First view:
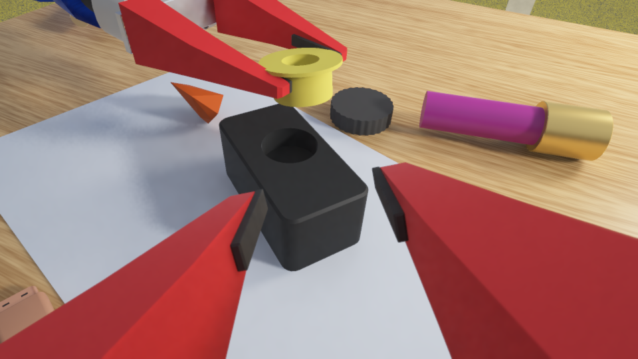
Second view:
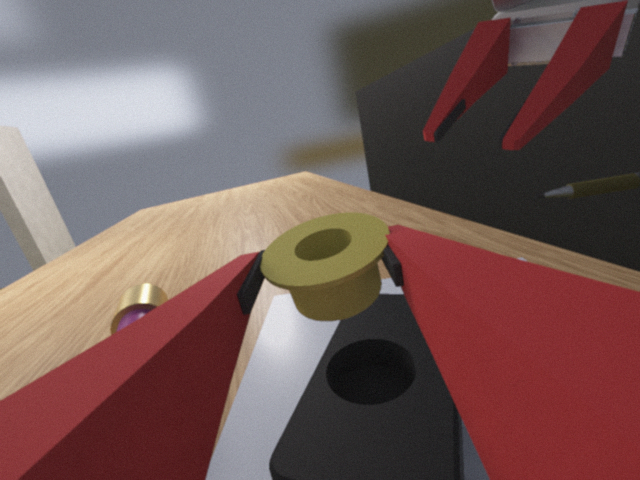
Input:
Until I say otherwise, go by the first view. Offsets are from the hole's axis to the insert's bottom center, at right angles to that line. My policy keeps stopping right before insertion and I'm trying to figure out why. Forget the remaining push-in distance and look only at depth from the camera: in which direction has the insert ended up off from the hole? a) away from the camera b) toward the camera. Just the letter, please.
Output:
a

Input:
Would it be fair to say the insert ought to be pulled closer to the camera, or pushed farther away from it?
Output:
pulled

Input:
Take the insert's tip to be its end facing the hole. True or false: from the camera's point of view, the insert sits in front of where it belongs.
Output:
False

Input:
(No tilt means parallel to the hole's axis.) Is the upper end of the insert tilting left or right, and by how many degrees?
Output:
Left, 5 degrees

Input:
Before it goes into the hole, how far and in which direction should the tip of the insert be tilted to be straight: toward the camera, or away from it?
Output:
10° away from the camera

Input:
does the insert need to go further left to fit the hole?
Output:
yes

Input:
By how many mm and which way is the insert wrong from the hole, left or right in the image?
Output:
8.0 mm right
